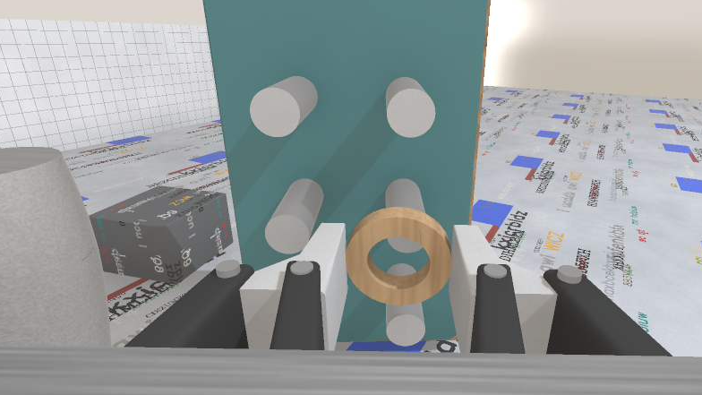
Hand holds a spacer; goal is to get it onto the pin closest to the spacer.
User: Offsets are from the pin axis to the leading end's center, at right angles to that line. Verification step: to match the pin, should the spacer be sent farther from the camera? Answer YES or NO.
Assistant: NO

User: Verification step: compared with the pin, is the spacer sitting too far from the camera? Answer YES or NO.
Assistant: YES

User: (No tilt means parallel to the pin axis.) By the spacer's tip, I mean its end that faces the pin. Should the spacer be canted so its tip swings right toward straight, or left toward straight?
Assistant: Left

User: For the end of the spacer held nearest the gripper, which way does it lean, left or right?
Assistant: left

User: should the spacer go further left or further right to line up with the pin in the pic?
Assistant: further right

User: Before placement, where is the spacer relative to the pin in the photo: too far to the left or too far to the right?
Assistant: It's too far to the left.

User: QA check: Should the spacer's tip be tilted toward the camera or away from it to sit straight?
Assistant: The tip should be tilted 4° away from the camera.
